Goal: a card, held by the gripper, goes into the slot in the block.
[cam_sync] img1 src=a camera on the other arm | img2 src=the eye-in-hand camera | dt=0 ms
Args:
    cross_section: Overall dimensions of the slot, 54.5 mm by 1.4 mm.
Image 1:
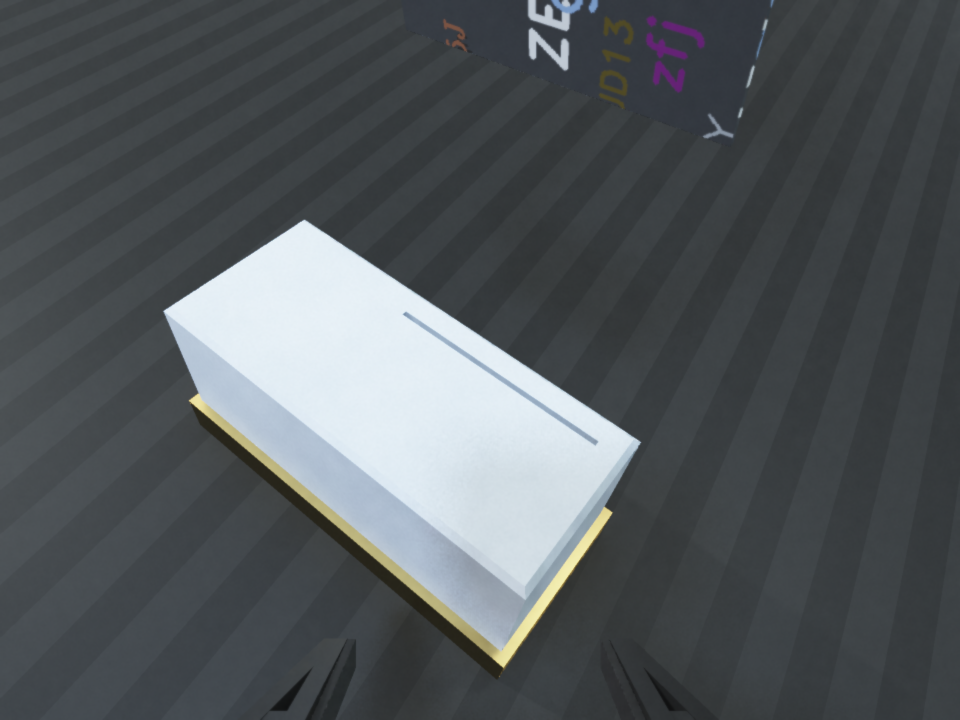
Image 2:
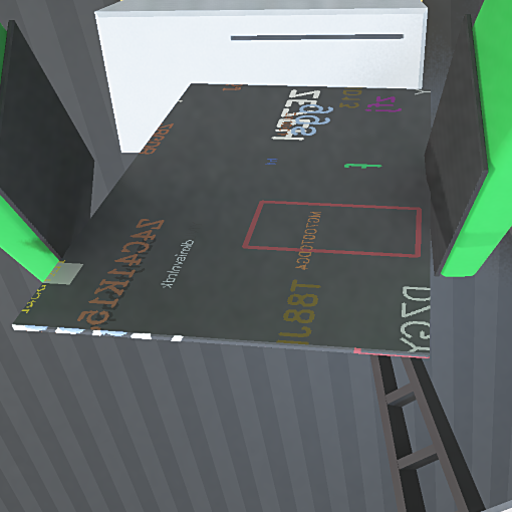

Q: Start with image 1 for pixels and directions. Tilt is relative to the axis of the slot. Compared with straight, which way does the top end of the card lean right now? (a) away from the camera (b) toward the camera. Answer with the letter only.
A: b
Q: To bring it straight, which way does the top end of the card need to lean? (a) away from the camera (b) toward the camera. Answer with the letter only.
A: a
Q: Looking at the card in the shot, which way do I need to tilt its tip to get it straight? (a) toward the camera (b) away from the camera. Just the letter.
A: a
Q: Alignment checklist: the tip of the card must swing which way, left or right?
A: left
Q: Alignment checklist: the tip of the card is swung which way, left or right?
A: right
